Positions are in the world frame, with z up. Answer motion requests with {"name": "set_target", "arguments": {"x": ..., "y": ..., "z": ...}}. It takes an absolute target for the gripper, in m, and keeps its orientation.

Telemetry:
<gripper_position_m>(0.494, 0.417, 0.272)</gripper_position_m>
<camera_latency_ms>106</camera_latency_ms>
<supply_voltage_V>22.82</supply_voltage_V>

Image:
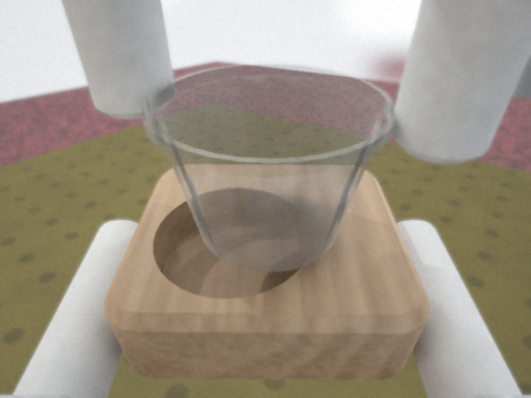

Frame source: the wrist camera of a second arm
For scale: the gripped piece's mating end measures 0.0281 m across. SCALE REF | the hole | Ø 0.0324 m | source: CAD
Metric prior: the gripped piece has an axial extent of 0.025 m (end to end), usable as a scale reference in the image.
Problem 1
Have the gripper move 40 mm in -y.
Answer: {"name": "set_target", "arguments": {"x": 0.494, "y": 0.377, "z": 0.272}}
